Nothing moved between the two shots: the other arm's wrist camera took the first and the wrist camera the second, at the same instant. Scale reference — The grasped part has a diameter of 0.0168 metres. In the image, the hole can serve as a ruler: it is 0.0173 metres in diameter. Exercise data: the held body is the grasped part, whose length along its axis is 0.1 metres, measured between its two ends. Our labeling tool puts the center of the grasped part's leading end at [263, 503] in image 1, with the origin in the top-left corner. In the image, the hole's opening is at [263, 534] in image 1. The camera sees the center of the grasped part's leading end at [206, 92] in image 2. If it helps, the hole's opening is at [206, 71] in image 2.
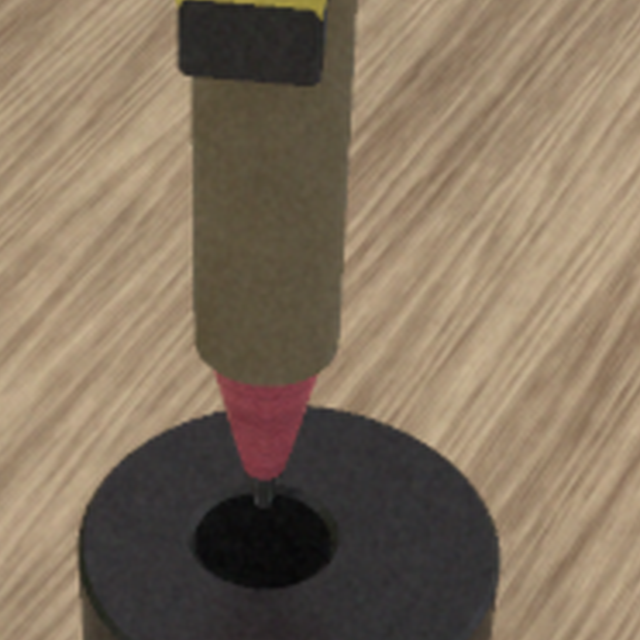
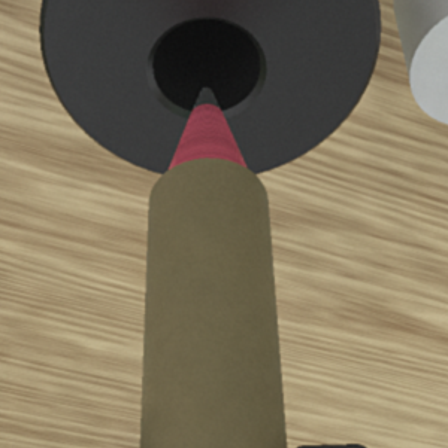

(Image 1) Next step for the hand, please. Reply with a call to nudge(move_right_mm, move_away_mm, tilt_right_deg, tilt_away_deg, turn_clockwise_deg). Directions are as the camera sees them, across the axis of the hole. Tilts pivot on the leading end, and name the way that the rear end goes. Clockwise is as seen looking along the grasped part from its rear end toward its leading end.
nudge(0.1, -0.1, 0, 0, 0)
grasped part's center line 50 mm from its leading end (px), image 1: [270, 165]
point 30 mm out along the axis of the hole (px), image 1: [267, 348]
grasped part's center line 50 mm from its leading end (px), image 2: [211, 333]
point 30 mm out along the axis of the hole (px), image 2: [207, 197]
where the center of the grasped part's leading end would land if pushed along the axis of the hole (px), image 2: [206, 72]
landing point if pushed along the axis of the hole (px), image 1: [262, 534]

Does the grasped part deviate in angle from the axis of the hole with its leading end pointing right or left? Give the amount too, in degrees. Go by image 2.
0 degrees

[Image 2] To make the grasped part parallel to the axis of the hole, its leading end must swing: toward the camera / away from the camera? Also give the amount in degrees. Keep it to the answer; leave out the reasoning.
0 degrees
